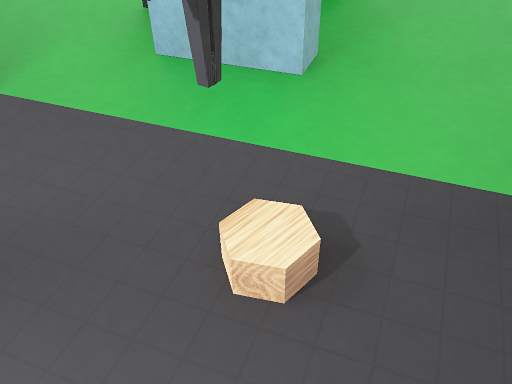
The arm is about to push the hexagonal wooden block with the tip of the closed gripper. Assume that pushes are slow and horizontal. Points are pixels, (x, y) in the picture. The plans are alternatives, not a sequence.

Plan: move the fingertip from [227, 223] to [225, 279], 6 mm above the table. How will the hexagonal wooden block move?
It slides, and turns counterclockwise by about 35° (seen from above).

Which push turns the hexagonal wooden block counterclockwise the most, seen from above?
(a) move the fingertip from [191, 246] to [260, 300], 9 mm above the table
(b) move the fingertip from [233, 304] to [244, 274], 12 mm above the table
(a)

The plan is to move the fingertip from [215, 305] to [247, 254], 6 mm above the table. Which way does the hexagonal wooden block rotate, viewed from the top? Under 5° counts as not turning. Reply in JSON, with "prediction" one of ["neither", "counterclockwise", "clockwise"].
{"prediction": "clockwise"}
